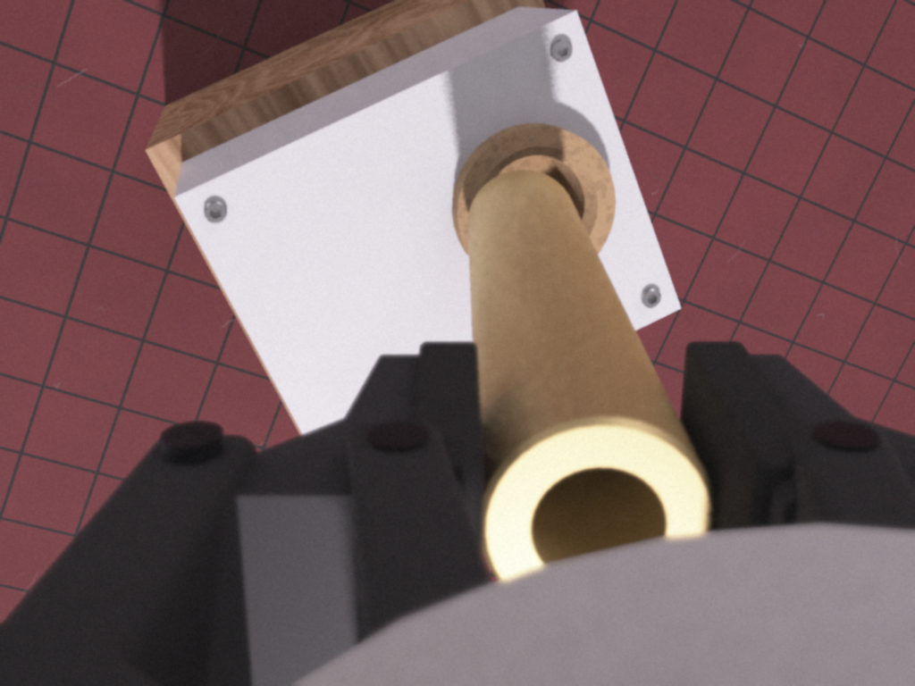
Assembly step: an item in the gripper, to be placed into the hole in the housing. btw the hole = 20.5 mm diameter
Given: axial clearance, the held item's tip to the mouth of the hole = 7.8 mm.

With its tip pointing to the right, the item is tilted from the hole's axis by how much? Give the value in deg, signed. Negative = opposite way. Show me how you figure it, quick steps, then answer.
Tip at [521, 223]
50 mm back along its center line: [542, 306]
If it were straight, that would be at [617, 298]
The difference has a component of 72.2 px to the left
At about 6.77 px/mm, that's 72.2 / 6.77 = 10.7 mm
Its back end leans asin(10.7 / 50) = 12° that way, so its tip points to the right
So: 12
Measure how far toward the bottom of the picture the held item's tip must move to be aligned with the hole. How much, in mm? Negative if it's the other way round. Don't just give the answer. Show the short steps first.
Tip at [521, 223], hole at [537, 209]
Gap along the axis ≈ 7.8 mm
Pushed straight in, it lands at [511, 215]
Its miss has a component of 4.2 px toward the bottom of the picture
Scale that way ≈ 5.1 px/mm
Offset = 4.2 / 5.1 = 0.8 mm
So: -0.8
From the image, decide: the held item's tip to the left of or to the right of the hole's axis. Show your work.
Tip at [521, 223], hole at [537, 209]
Gap along the axis ≈ 7.8 mm
Pushed straight in, it lands at [511, 215]
Its miss has a component of 26.9 px to the left
Scale that way ≈ 4.98 px/mm
Offset = 26.9 / 4.98 = 5.4 mm
So: Left
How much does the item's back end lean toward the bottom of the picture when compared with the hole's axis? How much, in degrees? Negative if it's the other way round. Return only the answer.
1
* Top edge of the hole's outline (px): [539, 157]
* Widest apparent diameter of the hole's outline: 106 px
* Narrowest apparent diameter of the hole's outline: 98 px
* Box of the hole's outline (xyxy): [486, 157, 588, 261]
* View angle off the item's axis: 14°
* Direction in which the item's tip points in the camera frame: [0.00, -0.34, 0.94]
